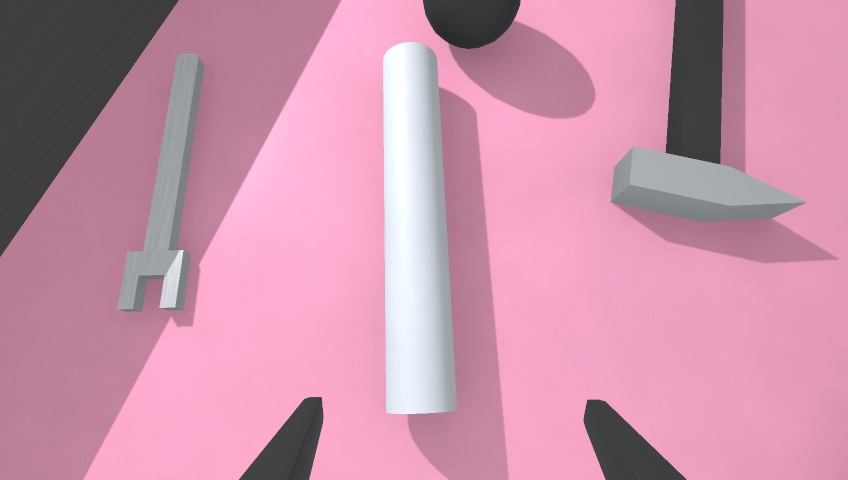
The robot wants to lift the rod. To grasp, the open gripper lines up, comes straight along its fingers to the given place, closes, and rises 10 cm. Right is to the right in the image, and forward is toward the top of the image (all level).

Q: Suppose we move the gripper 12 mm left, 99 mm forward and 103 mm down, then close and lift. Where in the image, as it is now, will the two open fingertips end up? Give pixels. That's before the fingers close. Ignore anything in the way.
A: (352, 213) and (478, 215)

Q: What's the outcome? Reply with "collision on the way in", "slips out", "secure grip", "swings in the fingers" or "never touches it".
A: secure grip
